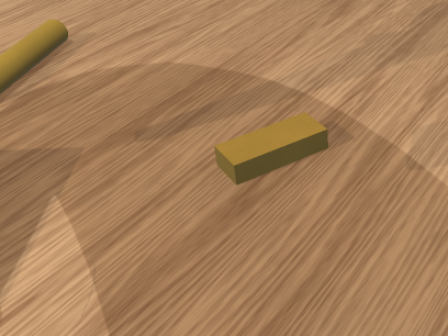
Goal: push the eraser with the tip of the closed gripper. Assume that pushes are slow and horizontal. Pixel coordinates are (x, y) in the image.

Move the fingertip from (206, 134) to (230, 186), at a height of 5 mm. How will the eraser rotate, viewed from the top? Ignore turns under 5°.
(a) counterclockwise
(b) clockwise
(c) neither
a
